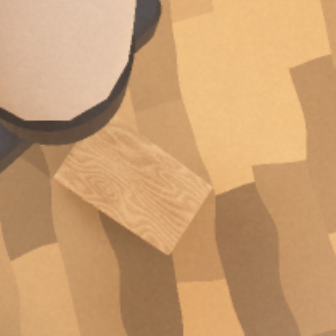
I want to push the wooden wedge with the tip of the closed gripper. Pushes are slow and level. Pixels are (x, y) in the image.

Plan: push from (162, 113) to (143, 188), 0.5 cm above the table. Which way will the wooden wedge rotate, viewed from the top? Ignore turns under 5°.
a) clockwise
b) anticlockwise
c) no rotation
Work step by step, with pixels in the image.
In the image, it goes mostly down.
The center of mass is at (119, 173).
The push's line passes right of the center of mass.
Pushing down, right of the center of mass, turns it clockwise.
Answer: a
